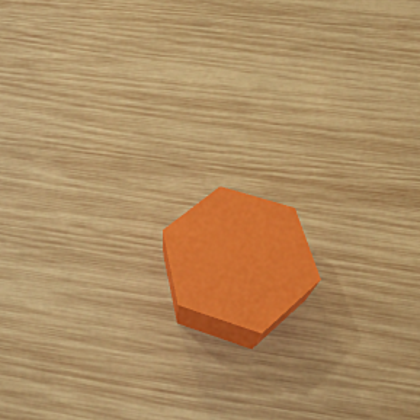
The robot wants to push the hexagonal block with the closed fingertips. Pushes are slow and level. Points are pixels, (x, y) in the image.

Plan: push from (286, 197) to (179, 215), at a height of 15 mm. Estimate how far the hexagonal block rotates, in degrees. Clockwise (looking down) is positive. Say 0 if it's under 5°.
-24

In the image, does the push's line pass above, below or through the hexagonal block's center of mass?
Above it

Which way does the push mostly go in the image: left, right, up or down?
left
